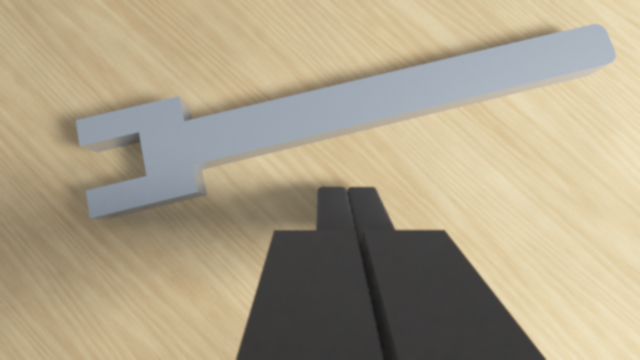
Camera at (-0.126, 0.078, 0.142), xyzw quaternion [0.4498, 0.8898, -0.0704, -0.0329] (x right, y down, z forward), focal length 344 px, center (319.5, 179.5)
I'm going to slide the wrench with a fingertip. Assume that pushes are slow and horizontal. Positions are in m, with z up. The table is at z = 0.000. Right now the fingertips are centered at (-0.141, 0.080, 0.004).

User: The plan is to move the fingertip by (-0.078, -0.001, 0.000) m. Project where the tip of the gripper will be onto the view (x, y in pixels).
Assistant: (451, 58)

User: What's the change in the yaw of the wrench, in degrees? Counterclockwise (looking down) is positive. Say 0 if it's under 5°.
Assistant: 14
